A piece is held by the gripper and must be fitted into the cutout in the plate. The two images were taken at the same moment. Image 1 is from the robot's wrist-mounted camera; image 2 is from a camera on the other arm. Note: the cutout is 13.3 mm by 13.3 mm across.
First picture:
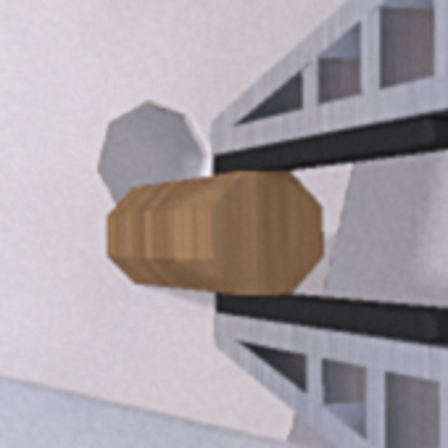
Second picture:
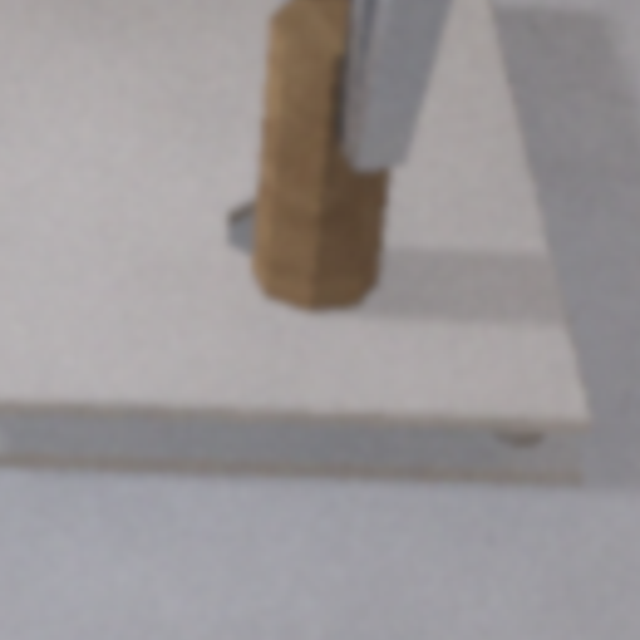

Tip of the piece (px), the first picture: (152, 235)
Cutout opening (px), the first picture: (156, 162)
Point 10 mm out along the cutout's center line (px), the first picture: (191, 155)
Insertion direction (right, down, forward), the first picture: [-0.25, -0.01, 0.97]
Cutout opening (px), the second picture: (294, 229)
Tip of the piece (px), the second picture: (315, 277)
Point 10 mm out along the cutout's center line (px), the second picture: (301, 144)
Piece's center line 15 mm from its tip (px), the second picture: (327, 144)
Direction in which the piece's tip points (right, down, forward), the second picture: [-0.09, 0.85, 0.52]
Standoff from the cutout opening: 0.2 mm
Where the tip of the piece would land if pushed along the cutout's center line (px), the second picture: (314, 278)
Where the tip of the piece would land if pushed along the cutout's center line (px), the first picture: (152, 235)
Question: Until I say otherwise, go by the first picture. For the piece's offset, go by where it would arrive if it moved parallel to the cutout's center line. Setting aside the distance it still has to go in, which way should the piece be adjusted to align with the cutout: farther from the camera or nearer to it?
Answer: Farther
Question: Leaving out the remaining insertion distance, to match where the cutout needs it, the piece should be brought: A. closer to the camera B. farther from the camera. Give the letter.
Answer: B
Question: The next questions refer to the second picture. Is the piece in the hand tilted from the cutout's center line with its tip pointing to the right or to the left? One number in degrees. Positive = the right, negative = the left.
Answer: 0.0
